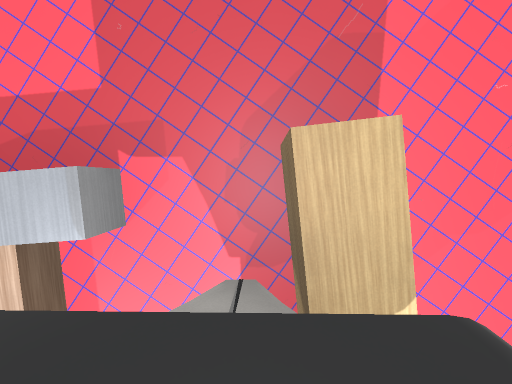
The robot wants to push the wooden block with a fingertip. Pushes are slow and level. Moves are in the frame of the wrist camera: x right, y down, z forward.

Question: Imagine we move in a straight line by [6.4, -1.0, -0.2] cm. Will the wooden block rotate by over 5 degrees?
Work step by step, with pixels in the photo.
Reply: The push goes from [241, 284] to [369, 264].
In the photo, it goes mostly right.
The center of mass is at [337, 237]. Projected to the push's height, it's at [329, 230].
The push's line passes below the center of mass.
Pushing right, below the center of mass, turns it counterclockwise.
Answer: Yes
